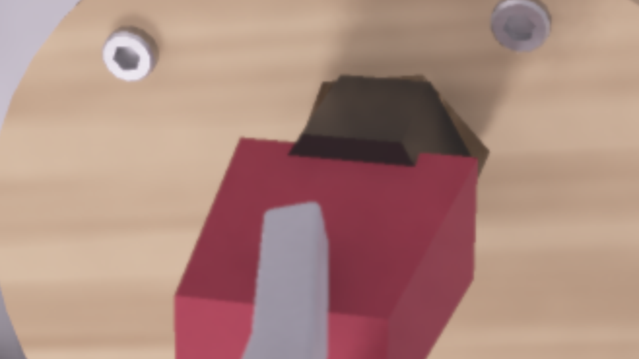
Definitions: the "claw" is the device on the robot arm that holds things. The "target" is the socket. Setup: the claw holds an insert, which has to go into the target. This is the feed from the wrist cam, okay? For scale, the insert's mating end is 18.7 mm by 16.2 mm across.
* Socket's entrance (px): (389, 157)
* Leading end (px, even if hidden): (385, 149)
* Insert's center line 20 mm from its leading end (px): (344, 232)
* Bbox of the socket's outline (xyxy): [295, 75, 485, 234]
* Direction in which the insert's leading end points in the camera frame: [0.18, -0.20, 0.96]
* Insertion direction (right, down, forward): [0.21, -0.37, 0.91]
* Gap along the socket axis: 2 mm
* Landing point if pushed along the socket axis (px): (389, 141)
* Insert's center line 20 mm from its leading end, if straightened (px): (337, 266)
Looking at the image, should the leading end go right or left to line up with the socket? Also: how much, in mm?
Right, 1 mm
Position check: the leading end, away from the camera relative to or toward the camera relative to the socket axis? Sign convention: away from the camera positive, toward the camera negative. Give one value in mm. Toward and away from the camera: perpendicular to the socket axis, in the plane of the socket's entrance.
-2
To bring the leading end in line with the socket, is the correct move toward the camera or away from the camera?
Away
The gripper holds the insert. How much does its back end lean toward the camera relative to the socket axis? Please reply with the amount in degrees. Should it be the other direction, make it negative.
10
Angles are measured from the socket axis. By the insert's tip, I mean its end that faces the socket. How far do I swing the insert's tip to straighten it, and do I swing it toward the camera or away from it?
10°, toward the camera
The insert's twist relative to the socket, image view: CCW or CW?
CW
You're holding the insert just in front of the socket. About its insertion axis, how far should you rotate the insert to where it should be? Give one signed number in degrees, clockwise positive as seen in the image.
-10°
